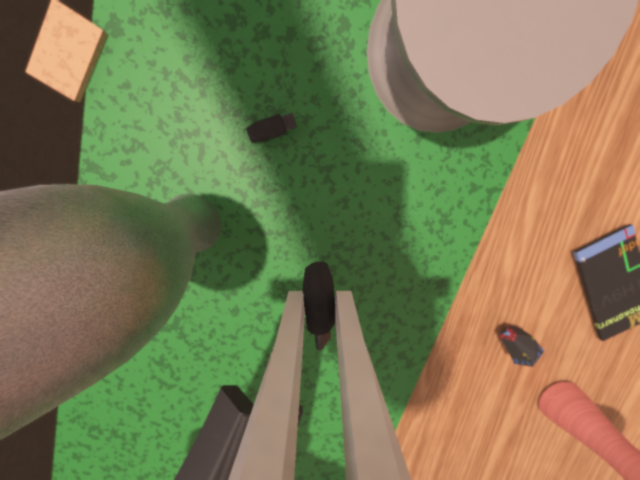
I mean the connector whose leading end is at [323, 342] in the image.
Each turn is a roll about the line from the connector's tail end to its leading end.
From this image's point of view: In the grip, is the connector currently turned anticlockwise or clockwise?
clockwise
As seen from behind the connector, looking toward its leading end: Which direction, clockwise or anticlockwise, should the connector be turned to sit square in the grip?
anticlockwise
